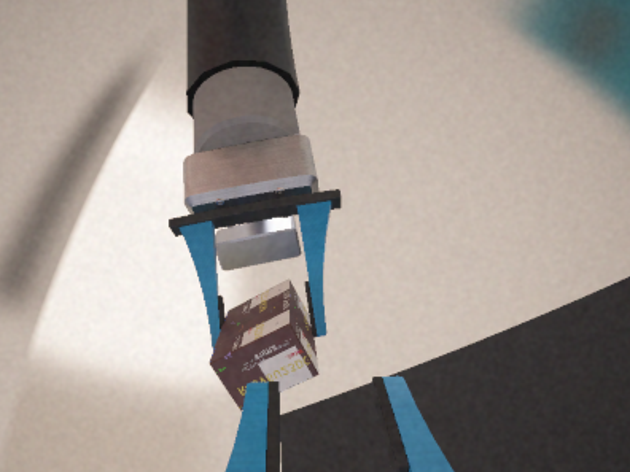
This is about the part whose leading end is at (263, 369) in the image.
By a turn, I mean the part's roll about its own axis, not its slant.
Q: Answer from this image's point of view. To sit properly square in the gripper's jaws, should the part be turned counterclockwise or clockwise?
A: clockwise
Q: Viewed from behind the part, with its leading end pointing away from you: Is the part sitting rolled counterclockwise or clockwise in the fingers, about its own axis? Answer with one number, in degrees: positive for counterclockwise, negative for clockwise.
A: -19
